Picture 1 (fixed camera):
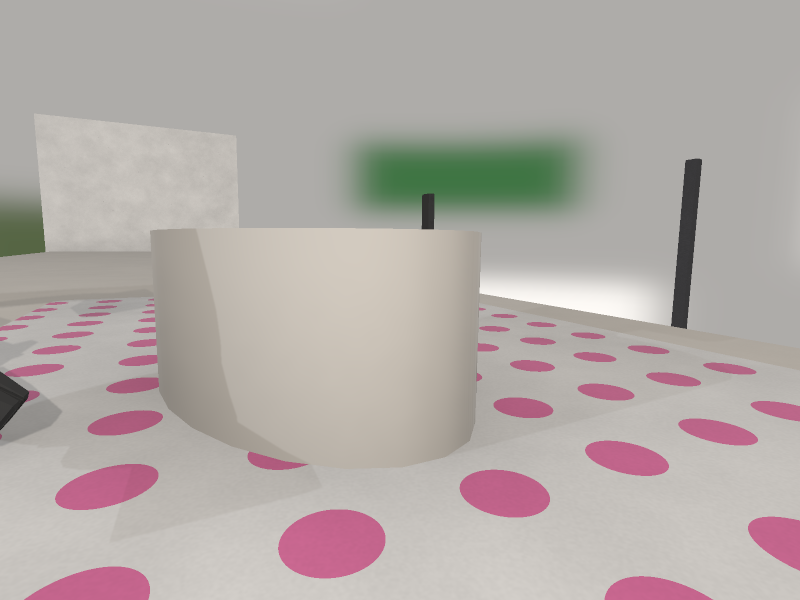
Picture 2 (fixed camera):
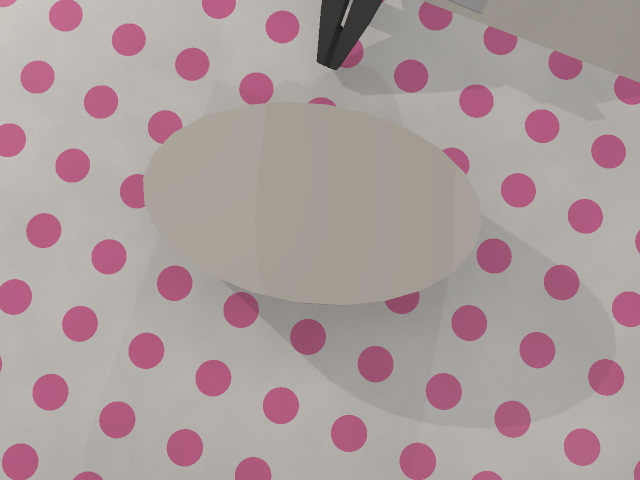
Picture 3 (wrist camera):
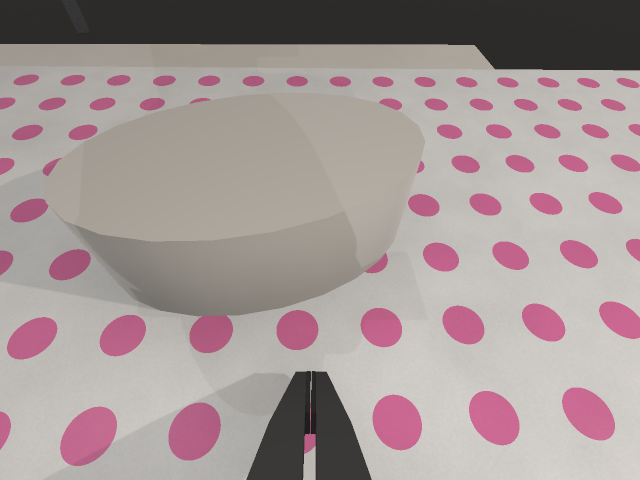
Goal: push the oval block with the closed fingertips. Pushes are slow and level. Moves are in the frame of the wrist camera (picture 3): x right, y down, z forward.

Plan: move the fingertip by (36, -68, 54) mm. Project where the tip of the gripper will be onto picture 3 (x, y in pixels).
(390, 189)

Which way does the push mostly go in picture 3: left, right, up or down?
up

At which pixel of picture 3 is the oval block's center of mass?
(259, 198)

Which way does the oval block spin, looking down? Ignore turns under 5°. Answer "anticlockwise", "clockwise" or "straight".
anticlockwise
